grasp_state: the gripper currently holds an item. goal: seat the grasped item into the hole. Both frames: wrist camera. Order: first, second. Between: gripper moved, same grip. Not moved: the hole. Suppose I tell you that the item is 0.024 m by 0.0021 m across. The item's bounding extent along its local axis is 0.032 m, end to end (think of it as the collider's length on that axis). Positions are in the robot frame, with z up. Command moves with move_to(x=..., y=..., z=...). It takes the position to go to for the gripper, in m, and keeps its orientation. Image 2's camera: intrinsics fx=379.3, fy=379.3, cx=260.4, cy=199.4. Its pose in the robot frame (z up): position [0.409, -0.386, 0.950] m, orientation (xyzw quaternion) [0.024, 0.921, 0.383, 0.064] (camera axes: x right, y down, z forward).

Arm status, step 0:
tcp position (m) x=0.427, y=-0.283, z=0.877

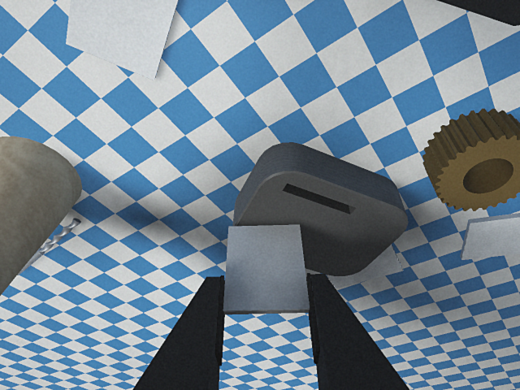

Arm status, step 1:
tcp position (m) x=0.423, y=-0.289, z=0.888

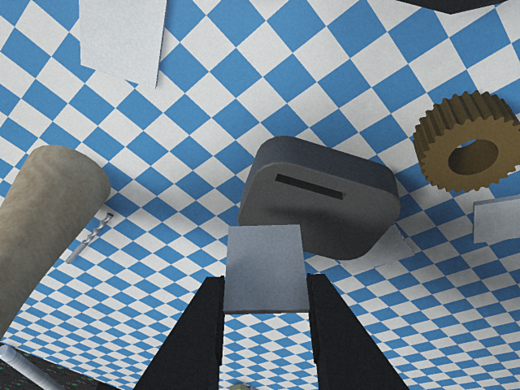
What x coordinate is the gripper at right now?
0.423 m

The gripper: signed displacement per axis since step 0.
x=-0.004, y=-0.006, z=0.011

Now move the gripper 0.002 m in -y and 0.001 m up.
move_to(x=0.423, y=-0.291, z=0.889)

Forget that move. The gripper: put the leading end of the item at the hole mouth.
move_to(x=0.407, y=-0.296, z=0.875)
